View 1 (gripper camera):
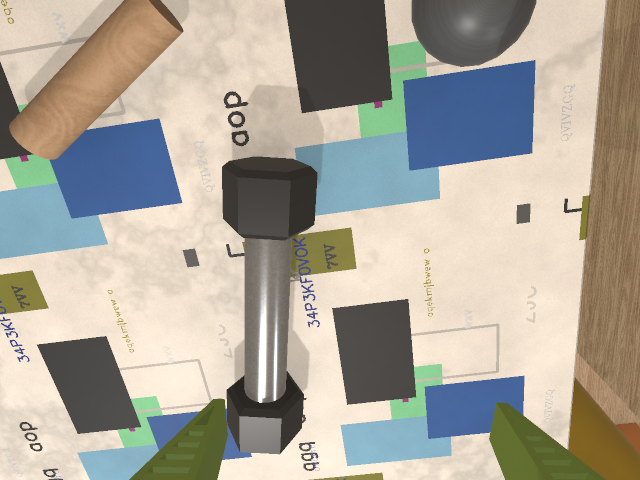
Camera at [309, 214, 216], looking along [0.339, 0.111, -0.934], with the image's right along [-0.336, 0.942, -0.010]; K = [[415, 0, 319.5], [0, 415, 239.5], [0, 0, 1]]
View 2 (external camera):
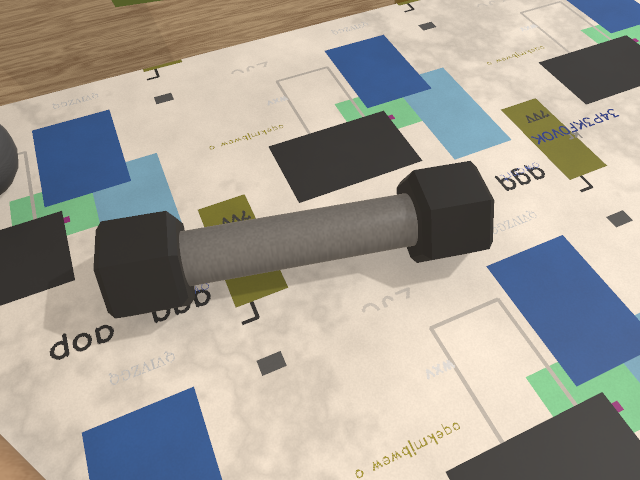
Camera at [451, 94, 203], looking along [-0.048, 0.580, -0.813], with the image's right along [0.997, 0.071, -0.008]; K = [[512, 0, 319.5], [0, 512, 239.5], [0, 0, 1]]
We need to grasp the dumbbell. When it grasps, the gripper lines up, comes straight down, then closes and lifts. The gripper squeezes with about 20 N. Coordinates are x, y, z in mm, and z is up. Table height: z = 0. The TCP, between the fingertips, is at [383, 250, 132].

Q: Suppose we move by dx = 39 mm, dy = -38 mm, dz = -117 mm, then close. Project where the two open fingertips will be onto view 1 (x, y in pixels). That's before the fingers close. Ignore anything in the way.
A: [187, 289] and [314, 290]

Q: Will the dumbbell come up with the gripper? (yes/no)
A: yes

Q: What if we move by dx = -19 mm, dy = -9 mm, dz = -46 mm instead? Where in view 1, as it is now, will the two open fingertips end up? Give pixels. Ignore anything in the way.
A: [244, 268] and [444, 271]

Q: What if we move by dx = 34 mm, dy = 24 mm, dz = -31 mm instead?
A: [285, 439] and [476, 442]

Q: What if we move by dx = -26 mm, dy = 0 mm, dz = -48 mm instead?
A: [276, 257] and [476, 260]

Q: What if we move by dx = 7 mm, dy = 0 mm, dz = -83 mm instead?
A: [262, 289] and [416, 291]
